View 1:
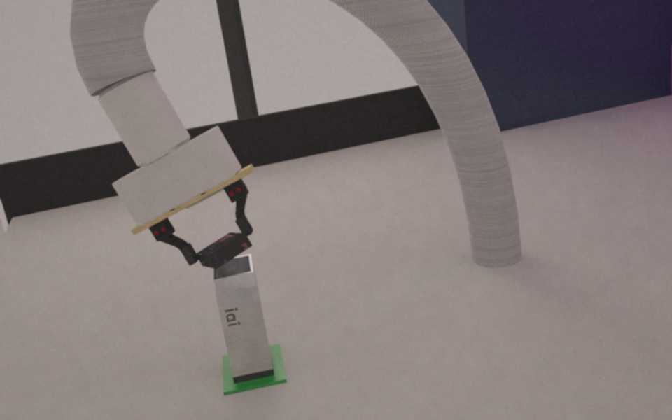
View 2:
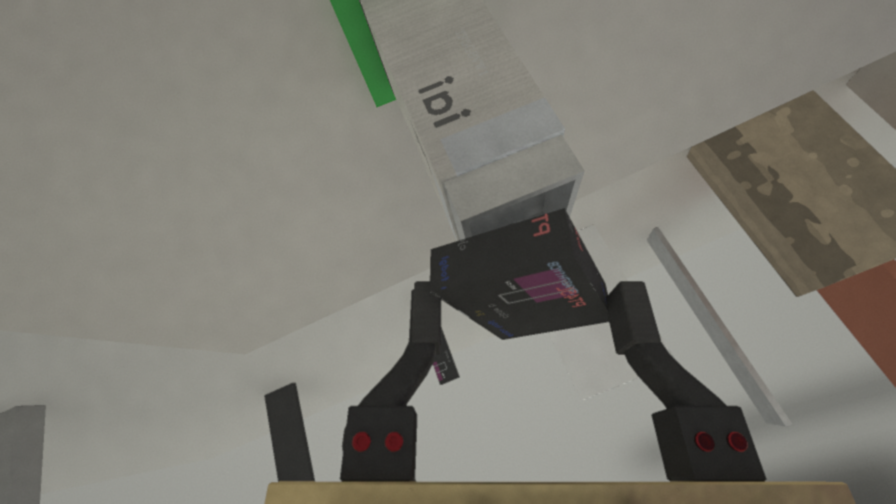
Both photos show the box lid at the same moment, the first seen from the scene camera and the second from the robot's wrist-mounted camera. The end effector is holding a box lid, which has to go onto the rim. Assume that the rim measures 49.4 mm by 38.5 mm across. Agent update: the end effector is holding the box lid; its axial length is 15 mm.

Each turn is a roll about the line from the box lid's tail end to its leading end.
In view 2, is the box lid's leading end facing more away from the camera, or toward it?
away

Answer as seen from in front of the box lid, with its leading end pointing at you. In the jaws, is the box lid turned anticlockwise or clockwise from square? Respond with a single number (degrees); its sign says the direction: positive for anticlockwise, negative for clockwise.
-30

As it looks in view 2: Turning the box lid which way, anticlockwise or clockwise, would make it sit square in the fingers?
clockwise
